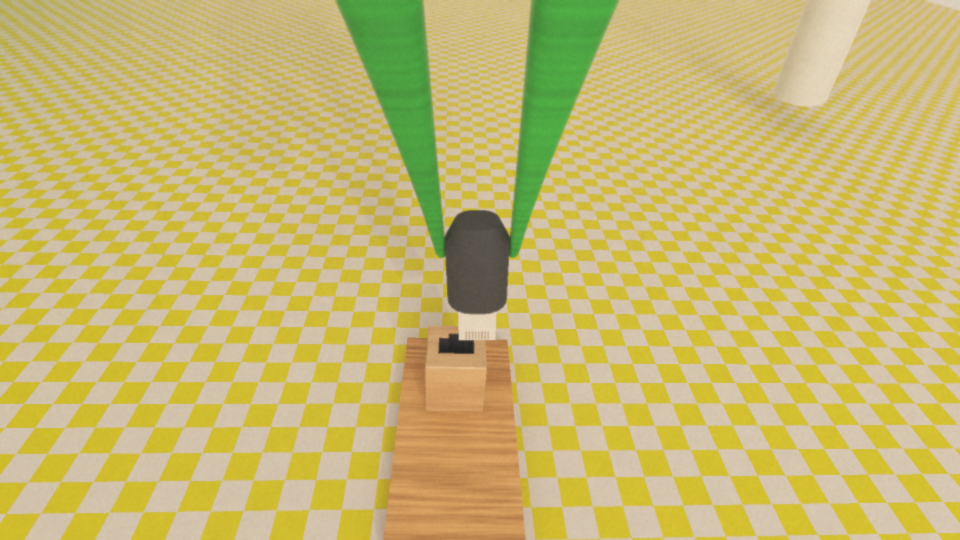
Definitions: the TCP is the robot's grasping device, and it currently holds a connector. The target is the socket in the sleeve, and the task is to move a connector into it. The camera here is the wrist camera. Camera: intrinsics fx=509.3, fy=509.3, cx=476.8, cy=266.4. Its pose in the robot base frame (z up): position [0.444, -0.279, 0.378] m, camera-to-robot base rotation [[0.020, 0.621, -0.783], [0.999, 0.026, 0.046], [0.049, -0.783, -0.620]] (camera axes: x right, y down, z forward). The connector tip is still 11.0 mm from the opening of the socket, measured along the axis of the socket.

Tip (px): (477, 332)
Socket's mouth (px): (456, 345)
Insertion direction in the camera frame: [-0.05, 0.78, 0.62]
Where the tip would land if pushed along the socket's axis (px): (475, 355)
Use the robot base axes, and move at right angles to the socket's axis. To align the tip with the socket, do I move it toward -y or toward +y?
-y
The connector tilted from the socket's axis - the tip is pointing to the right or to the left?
Right
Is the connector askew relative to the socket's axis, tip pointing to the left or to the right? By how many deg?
3° right
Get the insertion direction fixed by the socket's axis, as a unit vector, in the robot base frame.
[0.00, 0.00, -1.00]
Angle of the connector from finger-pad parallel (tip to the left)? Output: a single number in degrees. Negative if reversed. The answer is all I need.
0
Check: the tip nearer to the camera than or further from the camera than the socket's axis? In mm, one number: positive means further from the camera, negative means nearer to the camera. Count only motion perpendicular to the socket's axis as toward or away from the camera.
-4
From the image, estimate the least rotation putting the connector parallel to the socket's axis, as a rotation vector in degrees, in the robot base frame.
[-3, -1, 0]
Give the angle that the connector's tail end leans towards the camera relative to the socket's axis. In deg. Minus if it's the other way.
1
